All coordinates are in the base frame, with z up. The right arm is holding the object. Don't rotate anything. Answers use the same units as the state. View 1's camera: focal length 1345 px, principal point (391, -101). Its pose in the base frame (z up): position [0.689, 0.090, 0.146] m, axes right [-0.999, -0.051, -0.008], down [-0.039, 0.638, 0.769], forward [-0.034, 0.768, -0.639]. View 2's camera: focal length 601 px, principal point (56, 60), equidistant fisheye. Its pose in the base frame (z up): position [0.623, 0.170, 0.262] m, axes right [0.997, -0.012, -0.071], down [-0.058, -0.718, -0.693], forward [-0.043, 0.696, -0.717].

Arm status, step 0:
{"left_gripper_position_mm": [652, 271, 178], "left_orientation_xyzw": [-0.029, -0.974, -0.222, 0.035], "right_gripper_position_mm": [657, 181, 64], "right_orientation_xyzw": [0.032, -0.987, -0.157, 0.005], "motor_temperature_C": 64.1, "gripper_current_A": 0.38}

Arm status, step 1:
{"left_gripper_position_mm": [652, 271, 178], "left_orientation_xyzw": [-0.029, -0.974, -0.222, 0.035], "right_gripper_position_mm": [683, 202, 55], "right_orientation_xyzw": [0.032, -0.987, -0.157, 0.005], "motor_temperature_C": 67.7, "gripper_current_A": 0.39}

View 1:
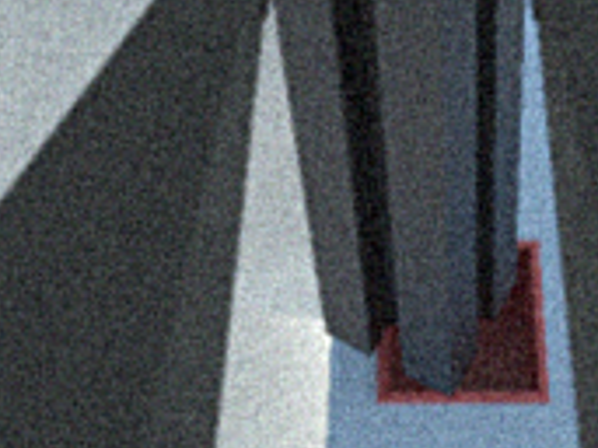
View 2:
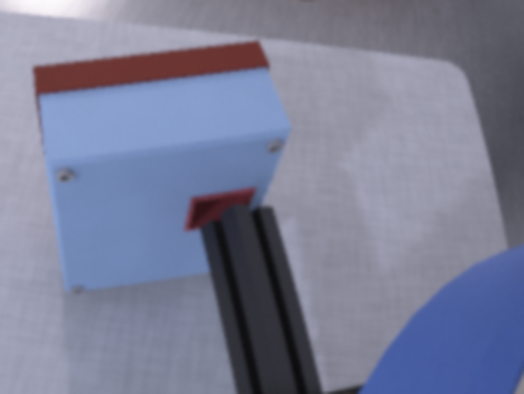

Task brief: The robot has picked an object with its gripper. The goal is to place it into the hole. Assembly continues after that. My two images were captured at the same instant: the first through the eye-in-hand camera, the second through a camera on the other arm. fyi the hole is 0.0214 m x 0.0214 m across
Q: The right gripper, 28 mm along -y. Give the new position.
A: [683, 174, 55]

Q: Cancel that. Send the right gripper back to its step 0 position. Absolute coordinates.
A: [657, 181, 64]
